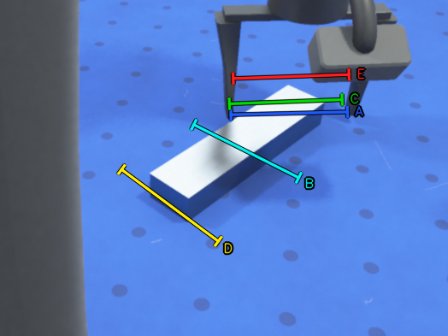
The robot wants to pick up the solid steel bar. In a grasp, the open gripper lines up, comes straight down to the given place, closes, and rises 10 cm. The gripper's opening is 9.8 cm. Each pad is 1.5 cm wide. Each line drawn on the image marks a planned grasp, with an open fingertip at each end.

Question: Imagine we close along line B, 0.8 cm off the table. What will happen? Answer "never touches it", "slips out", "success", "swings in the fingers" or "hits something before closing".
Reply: success
